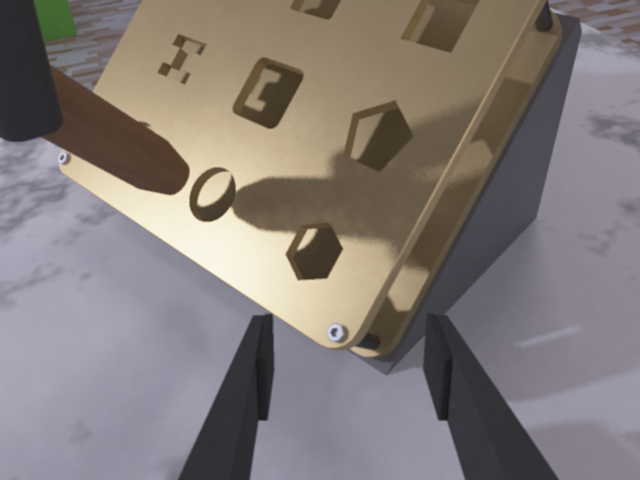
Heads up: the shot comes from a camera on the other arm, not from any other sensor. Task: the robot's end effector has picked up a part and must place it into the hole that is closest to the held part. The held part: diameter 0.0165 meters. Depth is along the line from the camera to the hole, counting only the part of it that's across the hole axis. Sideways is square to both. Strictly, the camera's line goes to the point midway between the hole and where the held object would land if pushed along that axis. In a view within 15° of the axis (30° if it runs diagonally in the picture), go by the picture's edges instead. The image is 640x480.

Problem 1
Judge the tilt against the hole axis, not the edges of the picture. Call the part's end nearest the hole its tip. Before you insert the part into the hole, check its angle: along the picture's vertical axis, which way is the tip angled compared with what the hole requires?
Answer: Down
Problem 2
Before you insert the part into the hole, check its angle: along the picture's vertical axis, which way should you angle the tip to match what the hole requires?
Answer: Up
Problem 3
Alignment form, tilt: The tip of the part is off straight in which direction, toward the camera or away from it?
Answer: The tip is off straight by 8° toward the camera.
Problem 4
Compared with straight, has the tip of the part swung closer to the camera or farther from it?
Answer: closer
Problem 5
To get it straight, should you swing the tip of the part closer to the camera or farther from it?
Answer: farther
